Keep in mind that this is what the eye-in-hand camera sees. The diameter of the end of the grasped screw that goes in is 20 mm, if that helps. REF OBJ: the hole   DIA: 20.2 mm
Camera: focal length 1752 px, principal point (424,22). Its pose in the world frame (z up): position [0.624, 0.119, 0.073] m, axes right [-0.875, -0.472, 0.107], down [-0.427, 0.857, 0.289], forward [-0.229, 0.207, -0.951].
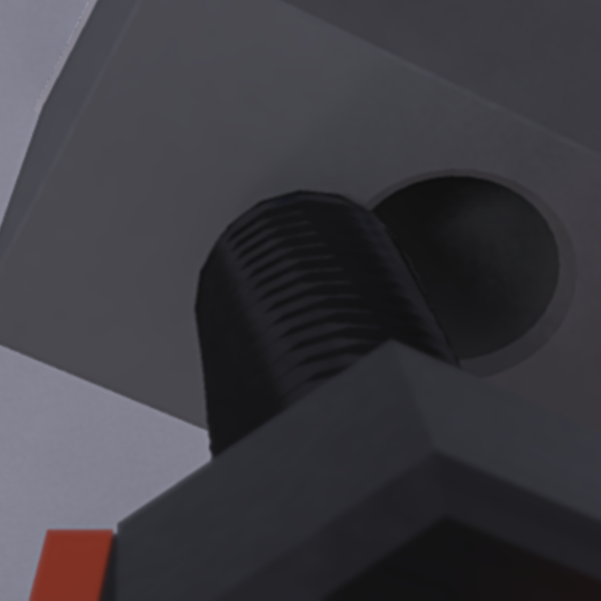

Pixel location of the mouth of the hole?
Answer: (453,278)
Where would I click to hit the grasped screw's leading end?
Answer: (304,293)
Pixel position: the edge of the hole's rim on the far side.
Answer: (455,369)
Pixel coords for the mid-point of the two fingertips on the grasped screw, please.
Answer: (424,589)
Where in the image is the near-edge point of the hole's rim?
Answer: (451,183)
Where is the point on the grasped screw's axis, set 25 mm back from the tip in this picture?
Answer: (335,399)
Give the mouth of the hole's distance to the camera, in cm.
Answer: 16.5 cm
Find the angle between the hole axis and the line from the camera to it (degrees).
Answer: 32
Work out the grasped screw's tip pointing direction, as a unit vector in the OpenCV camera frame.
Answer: [-0.16, -0.18, 0.97]
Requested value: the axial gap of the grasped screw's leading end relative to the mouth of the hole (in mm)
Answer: 3.9
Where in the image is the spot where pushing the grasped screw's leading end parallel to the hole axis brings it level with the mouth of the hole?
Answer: (305,270)
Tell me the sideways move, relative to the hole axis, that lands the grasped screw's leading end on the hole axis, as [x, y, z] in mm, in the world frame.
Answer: [-12.7, -5.5, 0.7]
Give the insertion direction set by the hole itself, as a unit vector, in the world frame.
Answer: [0.00, -0.13, -0.99]
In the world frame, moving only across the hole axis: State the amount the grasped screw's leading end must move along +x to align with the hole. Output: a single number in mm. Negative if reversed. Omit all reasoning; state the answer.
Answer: -12.7
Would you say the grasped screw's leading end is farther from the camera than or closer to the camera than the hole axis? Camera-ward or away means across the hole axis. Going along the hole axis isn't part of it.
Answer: Closer
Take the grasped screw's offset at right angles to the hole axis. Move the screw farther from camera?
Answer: Yes
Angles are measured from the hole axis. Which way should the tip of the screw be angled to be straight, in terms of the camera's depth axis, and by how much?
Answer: Toward the camera, 13°
